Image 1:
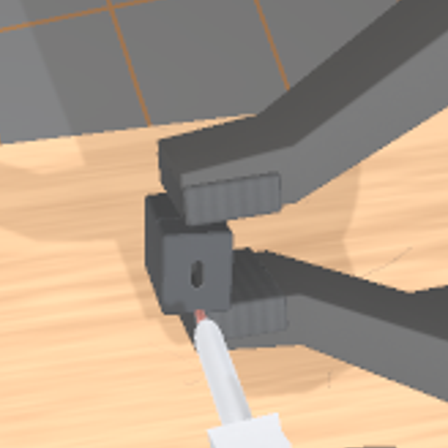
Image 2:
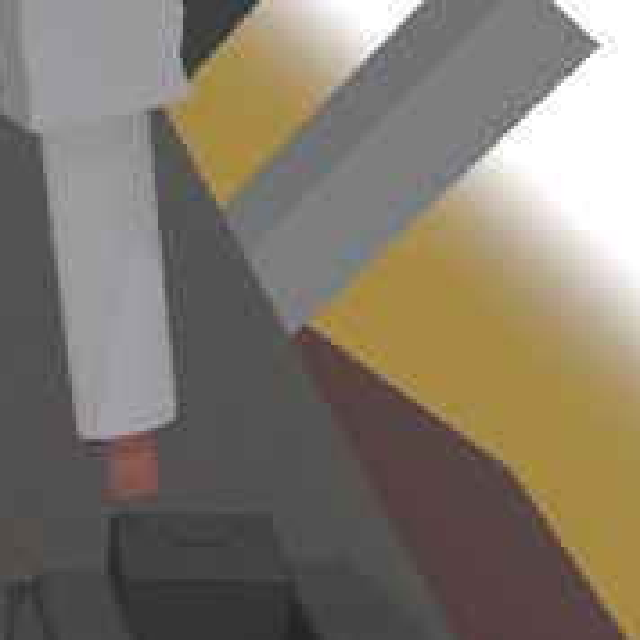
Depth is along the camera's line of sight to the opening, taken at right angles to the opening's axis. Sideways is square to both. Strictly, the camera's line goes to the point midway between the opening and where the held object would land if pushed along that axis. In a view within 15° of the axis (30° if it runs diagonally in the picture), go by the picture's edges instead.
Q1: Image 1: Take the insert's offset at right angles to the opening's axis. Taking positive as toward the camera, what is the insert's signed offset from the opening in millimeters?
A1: -5.6 mm
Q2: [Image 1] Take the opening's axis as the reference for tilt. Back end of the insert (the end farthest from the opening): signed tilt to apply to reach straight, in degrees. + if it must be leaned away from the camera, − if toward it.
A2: -8.5°
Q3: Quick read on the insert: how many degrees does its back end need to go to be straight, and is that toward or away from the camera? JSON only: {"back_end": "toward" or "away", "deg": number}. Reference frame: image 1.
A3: {"back_end": "toward", "deg": 8.5}
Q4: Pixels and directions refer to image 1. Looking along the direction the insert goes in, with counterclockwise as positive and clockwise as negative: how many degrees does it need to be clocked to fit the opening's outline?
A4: -13.5°
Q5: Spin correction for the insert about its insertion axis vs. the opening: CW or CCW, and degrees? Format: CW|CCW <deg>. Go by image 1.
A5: CW 13.5
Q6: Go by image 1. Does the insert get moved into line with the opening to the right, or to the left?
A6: right
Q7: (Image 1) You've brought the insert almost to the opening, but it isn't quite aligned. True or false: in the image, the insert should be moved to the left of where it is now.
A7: False
